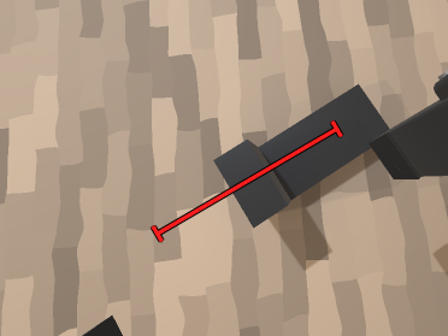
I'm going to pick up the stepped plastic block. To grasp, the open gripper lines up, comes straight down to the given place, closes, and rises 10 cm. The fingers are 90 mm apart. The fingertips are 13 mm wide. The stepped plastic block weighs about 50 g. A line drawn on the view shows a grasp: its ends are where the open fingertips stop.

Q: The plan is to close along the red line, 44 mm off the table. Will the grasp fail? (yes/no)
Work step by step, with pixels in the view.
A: Open fingertips: (157, 233) and (336, 128)
Way in: clear.
The fingers overlap it by 5 mm from their tips.
Width at the pads: 16 mm
Once gripped, the pads press on it head-on.
Weight: about 50 g
Center of mass: (293, 160), 21 mm horizontally from the middle of where it's gripped
The pads can hold that.
Answer: no
